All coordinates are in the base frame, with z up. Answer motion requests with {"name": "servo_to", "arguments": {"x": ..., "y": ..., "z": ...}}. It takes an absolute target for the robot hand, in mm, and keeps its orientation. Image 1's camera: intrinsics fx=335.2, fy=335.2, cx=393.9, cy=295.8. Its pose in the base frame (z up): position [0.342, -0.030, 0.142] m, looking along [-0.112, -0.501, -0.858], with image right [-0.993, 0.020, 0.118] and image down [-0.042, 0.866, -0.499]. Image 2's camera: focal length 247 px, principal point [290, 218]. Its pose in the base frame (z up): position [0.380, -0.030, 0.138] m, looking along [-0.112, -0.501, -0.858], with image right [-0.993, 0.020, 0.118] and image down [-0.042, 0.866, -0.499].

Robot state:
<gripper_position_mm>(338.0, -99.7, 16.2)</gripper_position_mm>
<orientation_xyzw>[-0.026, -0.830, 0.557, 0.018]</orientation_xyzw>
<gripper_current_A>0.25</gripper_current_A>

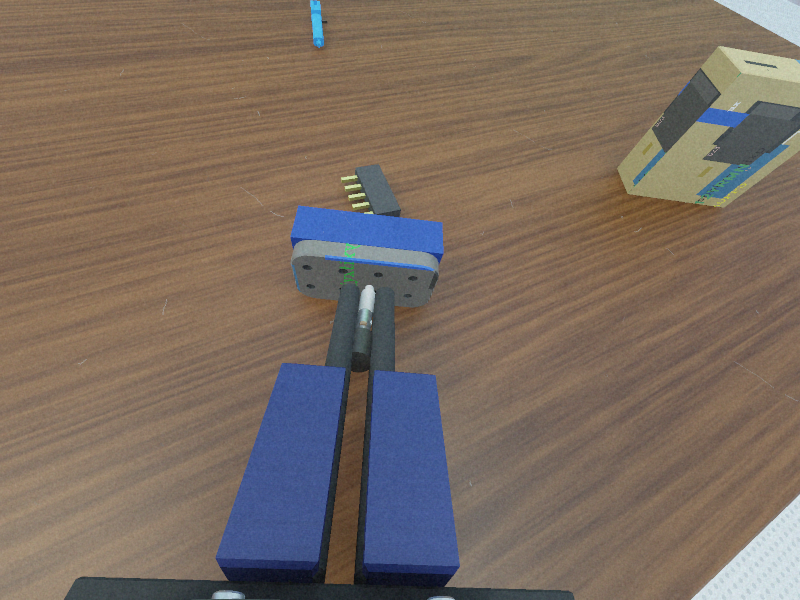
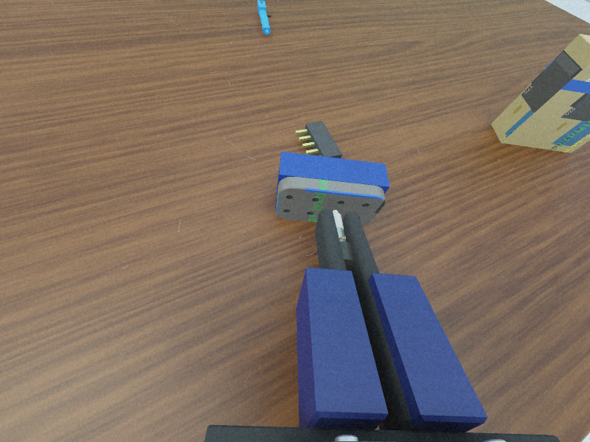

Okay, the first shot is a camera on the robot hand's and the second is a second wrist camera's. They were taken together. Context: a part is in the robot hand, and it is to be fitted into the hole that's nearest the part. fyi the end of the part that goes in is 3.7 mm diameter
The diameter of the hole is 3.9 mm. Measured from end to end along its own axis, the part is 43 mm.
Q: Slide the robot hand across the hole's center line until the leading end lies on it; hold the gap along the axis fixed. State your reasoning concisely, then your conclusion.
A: Now at (338.0, -99.7, 16.2)
Move by (-3.4, 0.2, 1.7)
x: 338.0 - 3.4 = 334.6
y: -99.7 + 0.2 = -99.5
z: 16.2 + 1.7 = 17.9
Answer: {"name": "servo_to", "arguments": {"x": 334.6, "y": -99.5, "z": 17.9}}
